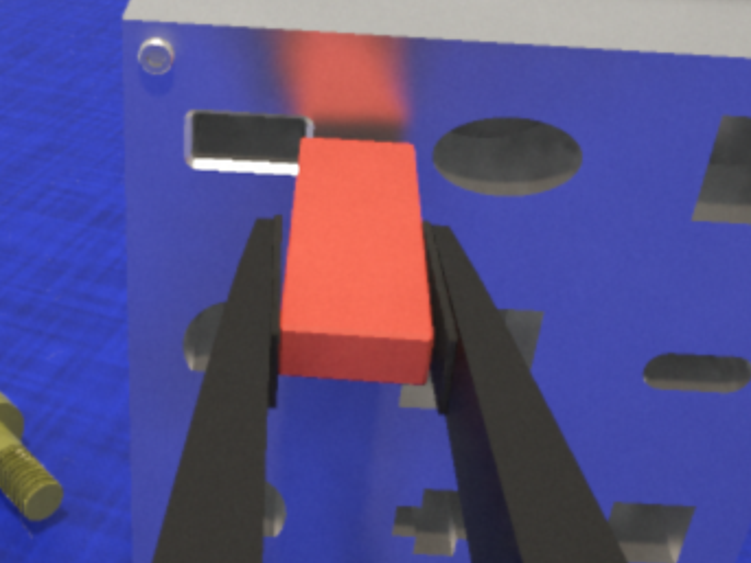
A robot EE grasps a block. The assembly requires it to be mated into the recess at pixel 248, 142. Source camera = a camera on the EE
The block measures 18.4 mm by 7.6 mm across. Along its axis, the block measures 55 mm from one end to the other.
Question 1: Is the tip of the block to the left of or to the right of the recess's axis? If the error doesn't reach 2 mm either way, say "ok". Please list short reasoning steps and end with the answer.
Tip at (355, 160), recess at (248, 142)
Gap along the axis ≈ 4.5 mm
Pushed straight in, it lands at (354, 149)
Its miss has a component of 106.3 px right
Scale that way ≈ 5.96 px/mm
Offset = 106.3 / 5.96 = 17.8 mm
Answer: Right
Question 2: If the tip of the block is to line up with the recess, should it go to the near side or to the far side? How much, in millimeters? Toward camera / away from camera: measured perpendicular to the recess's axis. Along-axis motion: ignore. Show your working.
Tip at (355, 160), recess at (248, 142)
Gap along the axis ≈ 4.5 mm
Pushed straight in, it lands at (354, 149)
Its miss has a component of 8.1 px to the far side
Scale that way ≈ 5.45 px/mm
Offset = 8.1 / 5.45 = 1.5 mm
Answer: 1.5 mm to the near side
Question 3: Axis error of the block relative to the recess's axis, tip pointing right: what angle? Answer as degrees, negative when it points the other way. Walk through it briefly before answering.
Tip at (355, 160)
50 mm back along its center line: (353, 333)
If it were straight, that would be at (374, 334)
The difference has a component of 20.8 px left
At about 8.06 px/mm, that's 20.8 / 8.06 = 2.6 mm
Its tail end leans asin(2.6 / 50) = 3° that way, so its tip points right
Answer: 3
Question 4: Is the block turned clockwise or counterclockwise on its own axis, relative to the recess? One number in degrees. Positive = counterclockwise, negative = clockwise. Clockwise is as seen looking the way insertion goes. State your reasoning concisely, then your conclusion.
Across its tip, its midline runs from (303, 157) to (408, 164)
Matched to the recess, that would run from (303, 156) to (408, 164)
So it's rolled about 1° counterclockwise
Answer: 1
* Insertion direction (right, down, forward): [0.01, -0.52, 0.85]
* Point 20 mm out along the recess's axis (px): (243, 197)
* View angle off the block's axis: 25 deg
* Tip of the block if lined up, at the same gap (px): (247, 153)
